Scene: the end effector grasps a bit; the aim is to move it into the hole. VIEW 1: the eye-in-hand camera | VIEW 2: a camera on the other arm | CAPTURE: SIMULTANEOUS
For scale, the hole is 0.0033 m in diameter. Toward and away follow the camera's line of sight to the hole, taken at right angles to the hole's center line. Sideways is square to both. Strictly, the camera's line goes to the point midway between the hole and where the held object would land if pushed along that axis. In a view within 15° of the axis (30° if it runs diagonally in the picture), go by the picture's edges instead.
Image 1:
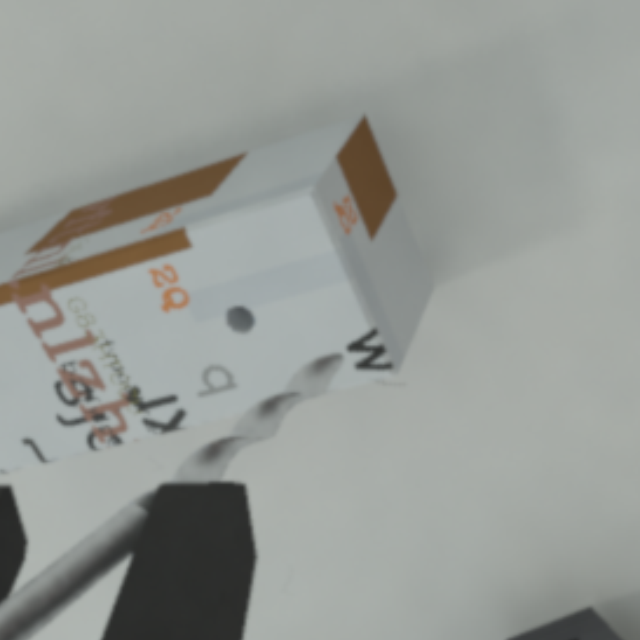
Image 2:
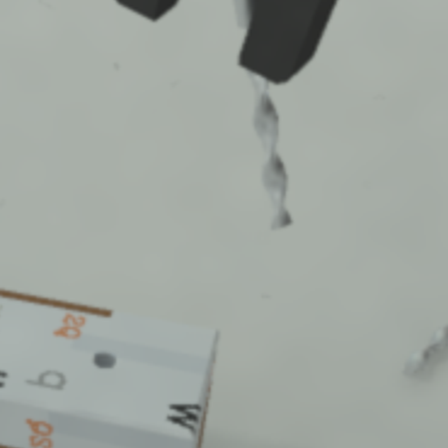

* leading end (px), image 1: (334, 363)
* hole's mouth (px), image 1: (240, 319)
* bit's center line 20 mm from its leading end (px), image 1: (196, 474)
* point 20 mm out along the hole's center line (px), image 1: (178, 411)
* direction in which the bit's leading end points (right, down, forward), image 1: [0.46, -0.55, 0.70]
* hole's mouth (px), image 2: (104, 359)
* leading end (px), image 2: (281, 225)
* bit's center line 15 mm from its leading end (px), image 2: (264, 116)
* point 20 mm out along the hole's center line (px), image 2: (115, 245)
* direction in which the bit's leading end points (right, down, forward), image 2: [0.24, 0.84, 0.49]
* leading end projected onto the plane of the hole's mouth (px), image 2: (253, 373)
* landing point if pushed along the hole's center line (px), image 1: (394, 246)
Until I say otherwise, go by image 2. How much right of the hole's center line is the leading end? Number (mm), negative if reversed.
+20
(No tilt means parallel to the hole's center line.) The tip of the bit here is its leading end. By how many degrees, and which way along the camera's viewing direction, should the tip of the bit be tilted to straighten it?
8° away from the camera
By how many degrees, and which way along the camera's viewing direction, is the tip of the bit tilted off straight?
8° toward the camera
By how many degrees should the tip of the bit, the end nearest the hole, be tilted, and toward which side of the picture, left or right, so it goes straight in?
16° to the left
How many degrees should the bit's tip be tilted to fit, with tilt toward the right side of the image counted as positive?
-16°
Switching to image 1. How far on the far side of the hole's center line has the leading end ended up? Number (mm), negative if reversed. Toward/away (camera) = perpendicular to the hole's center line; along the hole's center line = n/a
-18
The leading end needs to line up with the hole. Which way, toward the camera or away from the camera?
away
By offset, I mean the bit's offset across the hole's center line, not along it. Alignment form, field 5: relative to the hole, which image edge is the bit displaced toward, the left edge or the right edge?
Right edge
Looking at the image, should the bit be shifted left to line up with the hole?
Yes
